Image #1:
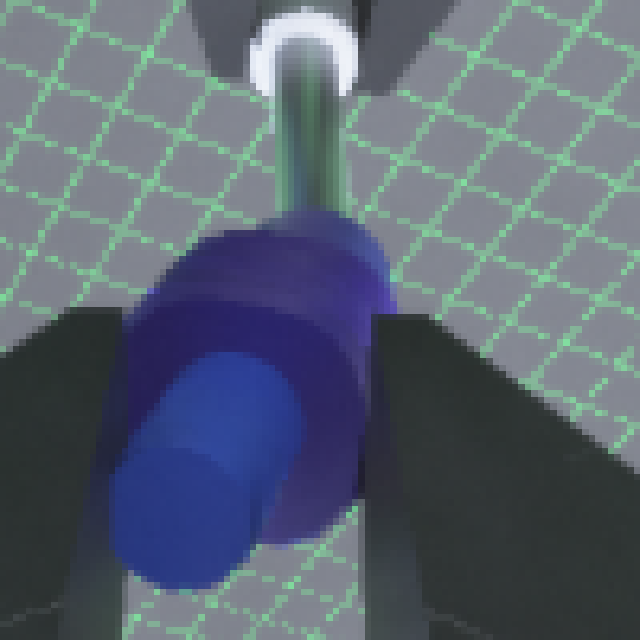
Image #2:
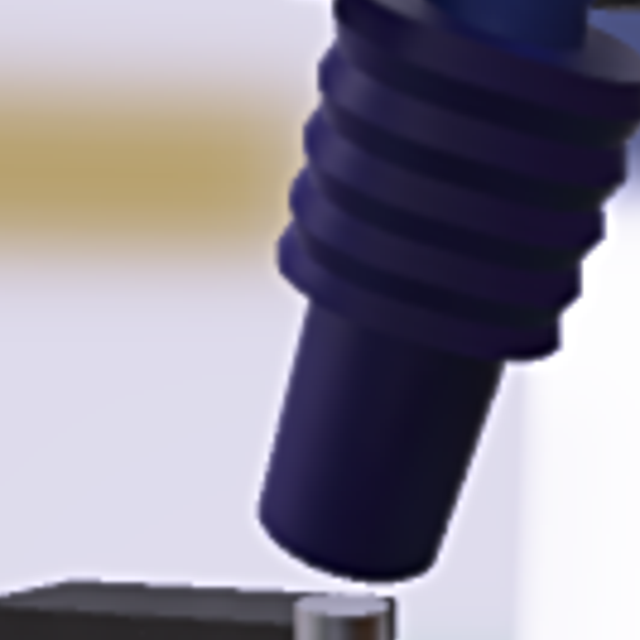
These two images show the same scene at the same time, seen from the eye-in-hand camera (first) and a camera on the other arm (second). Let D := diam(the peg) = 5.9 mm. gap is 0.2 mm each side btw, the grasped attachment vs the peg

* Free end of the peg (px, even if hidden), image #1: [316, 240]
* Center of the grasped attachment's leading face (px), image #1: [313, 283]
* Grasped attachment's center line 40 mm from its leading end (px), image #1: [190, 494]
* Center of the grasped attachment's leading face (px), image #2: [347, 532]
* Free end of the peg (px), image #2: [342, 604]
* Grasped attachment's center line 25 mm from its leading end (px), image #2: [474, 111]
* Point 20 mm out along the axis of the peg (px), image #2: [349, 264]
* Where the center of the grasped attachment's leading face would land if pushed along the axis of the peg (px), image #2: [345, 600]
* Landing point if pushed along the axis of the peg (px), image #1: [311, 249]

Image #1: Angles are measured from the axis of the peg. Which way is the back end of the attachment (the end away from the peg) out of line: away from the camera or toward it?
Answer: Toward it

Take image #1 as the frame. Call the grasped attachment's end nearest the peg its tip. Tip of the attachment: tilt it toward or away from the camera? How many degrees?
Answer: Toward, 21°

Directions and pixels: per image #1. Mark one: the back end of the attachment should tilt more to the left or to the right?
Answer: right

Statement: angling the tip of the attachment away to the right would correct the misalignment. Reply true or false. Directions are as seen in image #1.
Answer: false

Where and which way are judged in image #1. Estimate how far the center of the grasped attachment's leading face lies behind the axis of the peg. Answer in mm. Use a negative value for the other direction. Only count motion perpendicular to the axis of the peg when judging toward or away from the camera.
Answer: 0.8
